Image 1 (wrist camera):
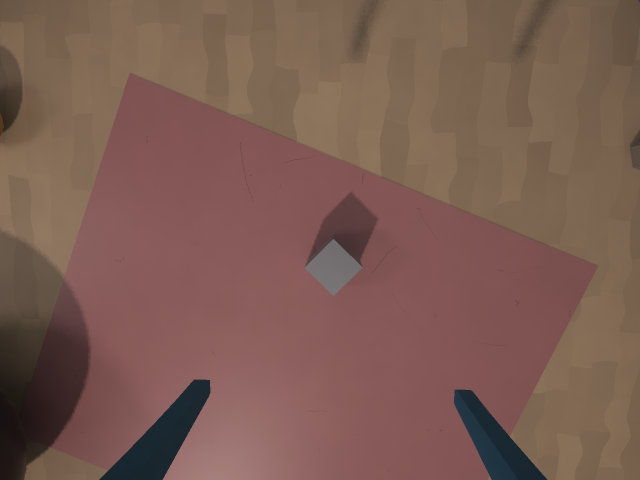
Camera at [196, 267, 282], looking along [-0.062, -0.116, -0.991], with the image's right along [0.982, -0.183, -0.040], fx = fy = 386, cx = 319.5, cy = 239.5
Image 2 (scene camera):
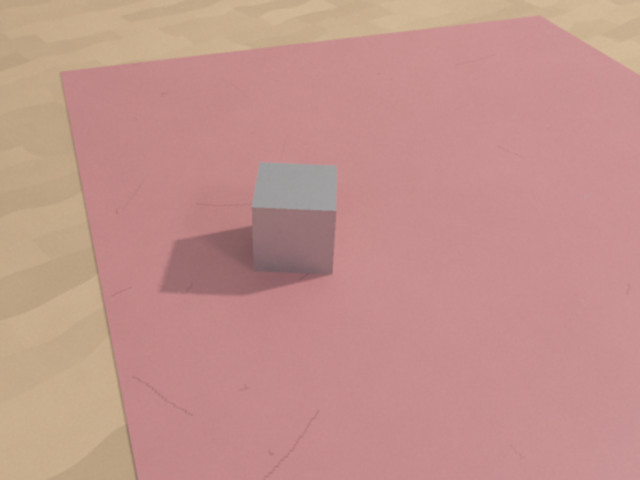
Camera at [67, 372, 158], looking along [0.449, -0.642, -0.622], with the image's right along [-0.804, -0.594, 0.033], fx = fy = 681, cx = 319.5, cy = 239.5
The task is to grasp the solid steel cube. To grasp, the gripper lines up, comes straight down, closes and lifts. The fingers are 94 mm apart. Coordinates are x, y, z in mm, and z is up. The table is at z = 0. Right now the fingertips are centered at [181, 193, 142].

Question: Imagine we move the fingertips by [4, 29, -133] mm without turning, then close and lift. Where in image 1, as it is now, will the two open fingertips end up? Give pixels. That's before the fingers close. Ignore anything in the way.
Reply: [266, 255] and [397, 258]

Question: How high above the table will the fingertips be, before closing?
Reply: 8 mm

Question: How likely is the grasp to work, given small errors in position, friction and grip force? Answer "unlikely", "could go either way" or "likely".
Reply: could go either way
